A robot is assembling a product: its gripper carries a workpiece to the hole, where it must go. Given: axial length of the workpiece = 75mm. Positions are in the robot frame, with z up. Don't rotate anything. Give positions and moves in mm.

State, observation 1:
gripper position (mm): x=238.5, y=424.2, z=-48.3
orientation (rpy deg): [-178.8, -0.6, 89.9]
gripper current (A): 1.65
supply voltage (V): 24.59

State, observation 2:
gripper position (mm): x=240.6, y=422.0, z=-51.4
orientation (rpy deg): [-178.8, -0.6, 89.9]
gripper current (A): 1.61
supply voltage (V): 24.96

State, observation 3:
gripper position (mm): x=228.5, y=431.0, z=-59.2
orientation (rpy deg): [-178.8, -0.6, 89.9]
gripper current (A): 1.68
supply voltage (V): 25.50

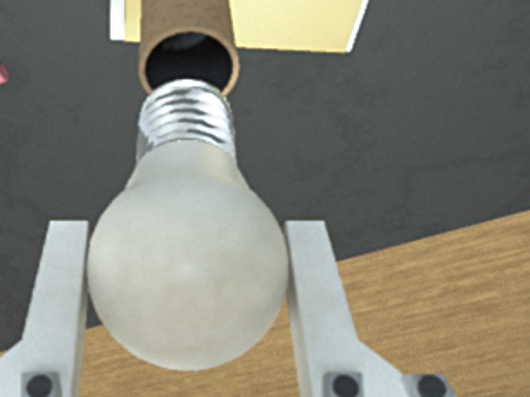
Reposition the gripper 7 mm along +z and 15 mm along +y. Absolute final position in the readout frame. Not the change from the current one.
x=228.5, y=446.0, z=-52.2
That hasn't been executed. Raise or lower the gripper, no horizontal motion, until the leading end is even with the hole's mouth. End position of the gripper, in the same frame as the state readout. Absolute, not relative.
x=228.5, y=431.0, z=-80.1
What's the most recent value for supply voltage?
25.50 V
